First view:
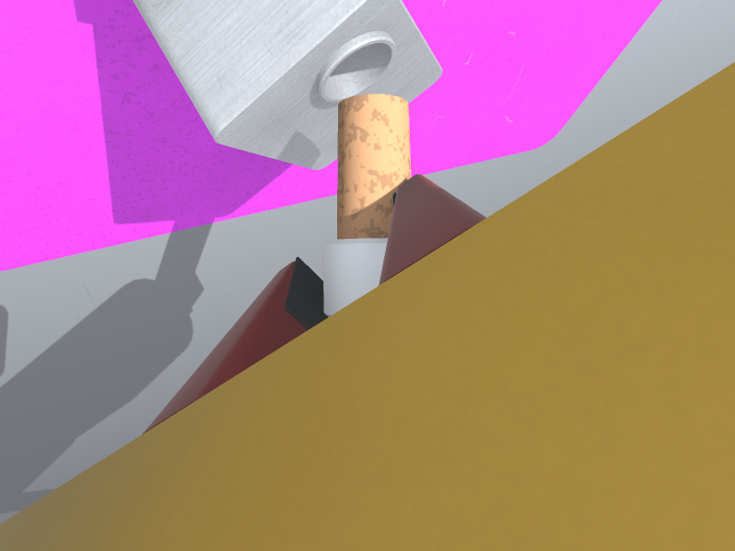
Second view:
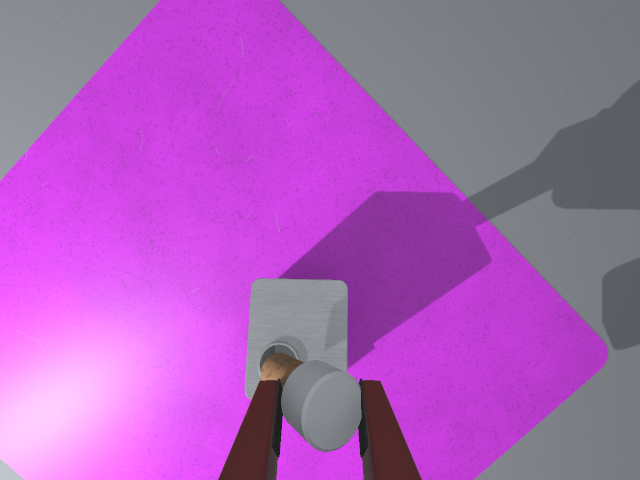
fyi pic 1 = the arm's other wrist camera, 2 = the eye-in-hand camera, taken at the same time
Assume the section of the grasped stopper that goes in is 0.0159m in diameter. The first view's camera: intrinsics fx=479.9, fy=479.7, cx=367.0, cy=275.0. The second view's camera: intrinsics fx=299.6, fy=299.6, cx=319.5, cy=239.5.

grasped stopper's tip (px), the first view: (373, 105)
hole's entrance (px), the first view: (358, 72)
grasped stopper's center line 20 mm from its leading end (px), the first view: (374, 201)
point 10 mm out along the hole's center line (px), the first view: (382, 110)
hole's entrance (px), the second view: (278, 364)
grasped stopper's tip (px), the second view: (277, 370)
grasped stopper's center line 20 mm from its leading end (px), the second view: (299, 385)
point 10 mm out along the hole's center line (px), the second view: (275, 369)
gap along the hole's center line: 8.2 mm
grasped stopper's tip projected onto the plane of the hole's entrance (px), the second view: (280, 366)
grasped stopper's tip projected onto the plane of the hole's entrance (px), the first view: (353, 74)
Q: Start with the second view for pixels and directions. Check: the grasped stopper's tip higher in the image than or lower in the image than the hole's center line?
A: lower
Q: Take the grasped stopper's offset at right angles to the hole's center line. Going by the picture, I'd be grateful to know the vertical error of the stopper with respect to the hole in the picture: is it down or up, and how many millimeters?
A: Down, 1.0 mm
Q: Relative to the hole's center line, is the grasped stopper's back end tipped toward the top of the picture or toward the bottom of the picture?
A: down
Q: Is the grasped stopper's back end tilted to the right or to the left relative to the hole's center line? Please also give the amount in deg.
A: 31 deg right
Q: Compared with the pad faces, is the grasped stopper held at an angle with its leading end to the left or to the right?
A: left
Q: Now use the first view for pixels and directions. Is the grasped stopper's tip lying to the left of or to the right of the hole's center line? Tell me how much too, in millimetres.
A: 1.1 mm left
